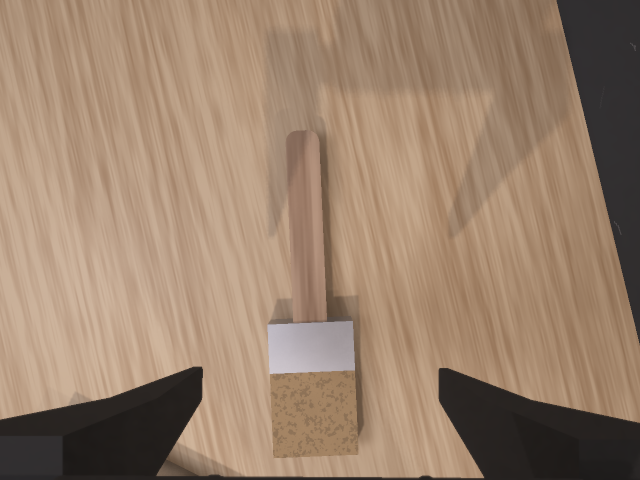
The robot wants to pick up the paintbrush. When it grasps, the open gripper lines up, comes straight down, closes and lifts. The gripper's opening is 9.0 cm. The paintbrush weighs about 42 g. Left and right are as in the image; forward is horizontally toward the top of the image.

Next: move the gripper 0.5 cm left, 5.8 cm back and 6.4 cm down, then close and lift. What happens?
It's held firmly, and lifts cleanly.
